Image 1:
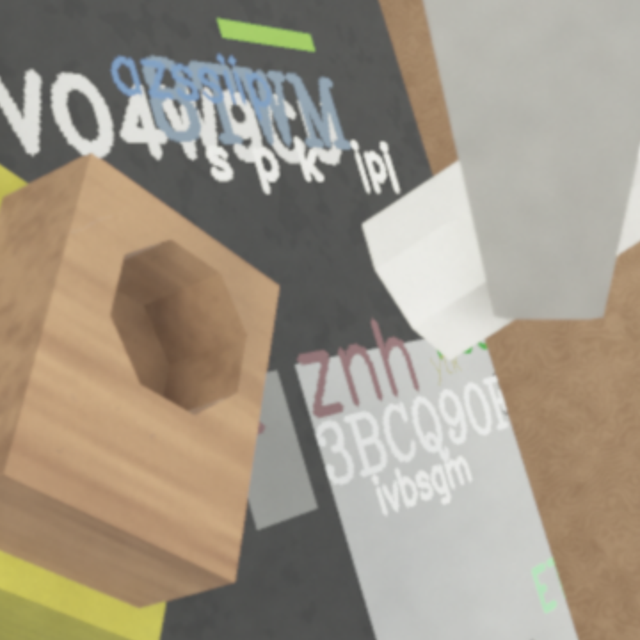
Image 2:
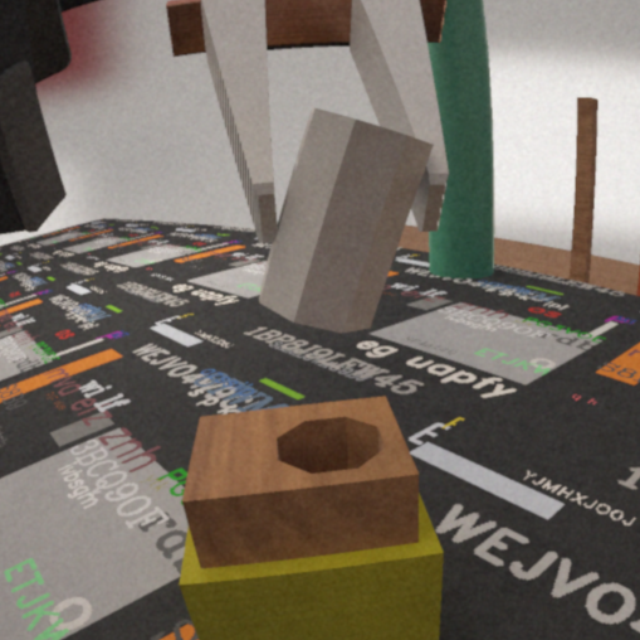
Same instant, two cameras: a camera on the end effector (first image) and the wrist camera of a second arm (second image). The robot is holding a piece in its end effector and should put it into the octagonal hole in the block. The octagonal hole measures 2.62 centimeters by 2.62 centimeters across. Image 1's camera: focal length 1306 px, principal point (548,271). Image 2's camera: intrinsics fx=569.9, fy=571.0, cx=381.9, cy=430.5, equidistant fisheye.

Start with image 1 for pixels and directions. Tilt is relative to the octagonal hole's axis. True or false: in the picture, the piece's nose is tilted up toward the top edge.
False
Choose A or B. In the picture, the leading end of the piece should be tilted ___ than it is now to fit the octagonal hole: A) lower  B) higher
B
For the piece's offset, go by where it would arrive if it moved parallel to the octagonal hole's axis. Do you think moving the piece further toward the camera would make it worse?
No
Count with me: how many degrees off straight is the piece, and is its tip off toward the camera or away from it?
16 degrees, toward the camera.
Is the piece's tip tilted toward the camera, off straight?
Yes.
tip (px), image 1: (413,288)
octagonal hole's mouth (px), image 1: (182,325)
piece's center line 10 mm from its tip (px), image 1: (470,251)
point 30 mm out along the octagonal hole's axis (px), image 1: (333,264)
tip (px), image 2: (314,307)
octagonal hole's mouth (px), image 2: (329,442)
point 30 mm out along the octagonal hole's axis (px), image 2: (320,326)
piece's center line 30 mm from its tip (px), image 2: (357,166)
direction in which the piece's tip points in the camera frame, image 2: [-0.31, 0.83, 0.47]
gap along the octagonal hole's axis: 37 mm
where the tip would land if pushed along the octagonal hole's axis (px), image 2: (327,463)
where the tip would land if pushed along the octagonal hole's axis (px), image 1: (224,360)
